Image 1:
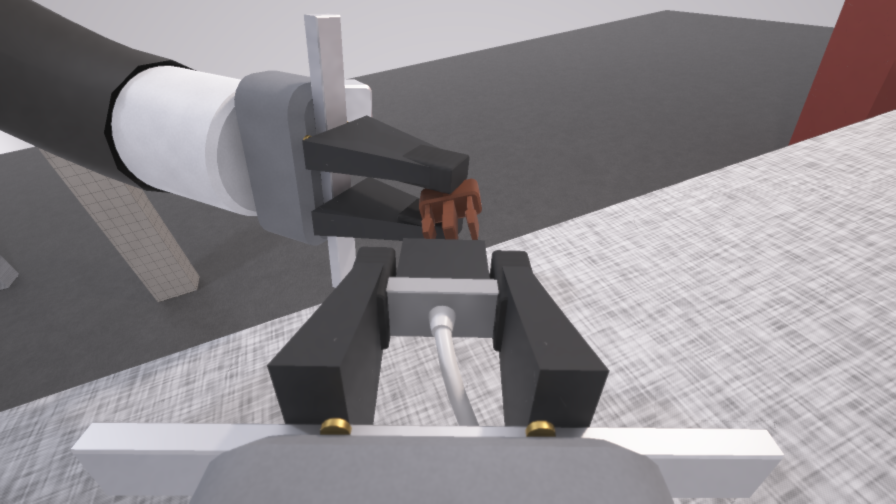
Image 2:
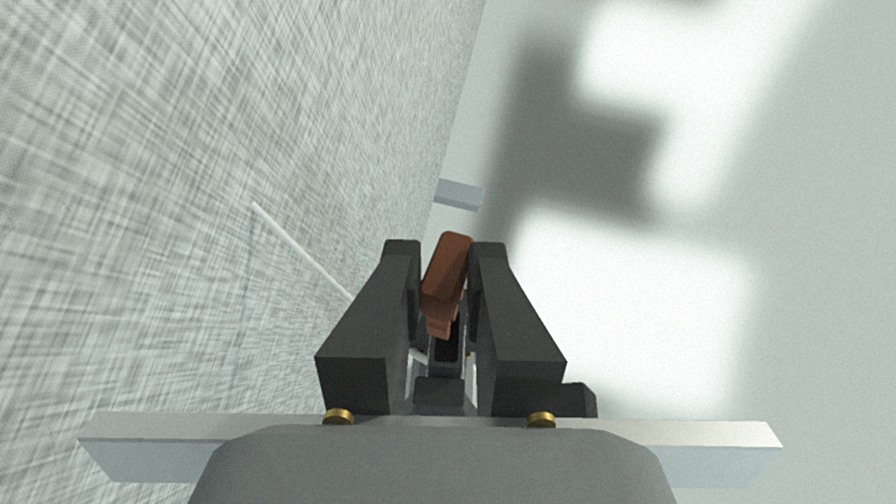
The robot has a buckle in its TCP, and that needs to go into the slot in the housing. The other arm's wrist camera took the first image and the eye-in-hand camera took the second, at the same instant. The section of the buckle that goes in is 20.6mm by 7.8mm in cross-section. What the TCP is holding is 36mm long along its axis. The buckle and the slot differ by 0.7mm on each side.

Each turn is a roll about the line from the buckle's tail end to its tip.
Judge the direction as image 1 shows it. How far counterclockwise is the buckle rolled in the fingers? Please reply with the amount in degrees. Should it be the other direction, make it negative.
+17.1
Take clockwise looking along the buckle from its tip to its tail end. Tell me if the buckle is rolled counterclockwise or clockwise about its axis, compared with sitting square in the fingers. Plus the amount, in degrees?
counterclockwise, 17.1 degrees
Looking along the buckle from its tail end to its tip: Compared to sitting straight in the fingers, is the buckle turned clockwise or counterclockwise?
clockwise
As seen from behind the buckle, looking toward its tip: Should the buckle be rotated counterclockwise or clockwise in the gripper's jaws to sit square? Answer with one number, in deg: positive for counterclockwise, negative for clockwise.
+17.1
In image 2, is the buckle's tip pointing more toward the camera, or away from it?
away
